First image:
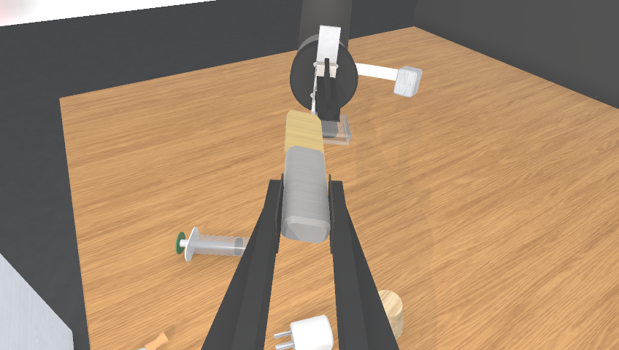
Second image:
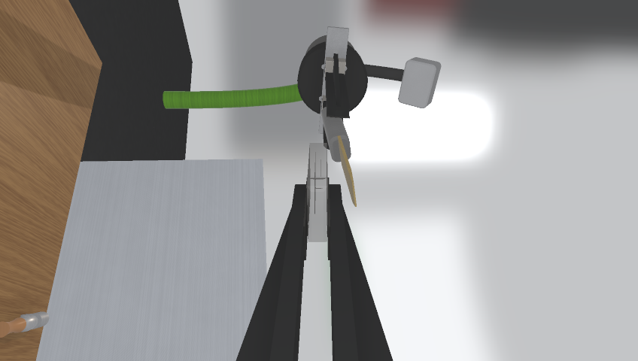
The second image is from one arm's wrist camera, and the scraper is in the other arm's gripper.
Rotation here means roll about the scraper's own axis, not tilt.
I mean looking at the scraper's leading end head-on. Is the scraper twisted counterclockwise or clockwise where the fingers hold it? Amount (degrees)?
Counterclockwise, 14°
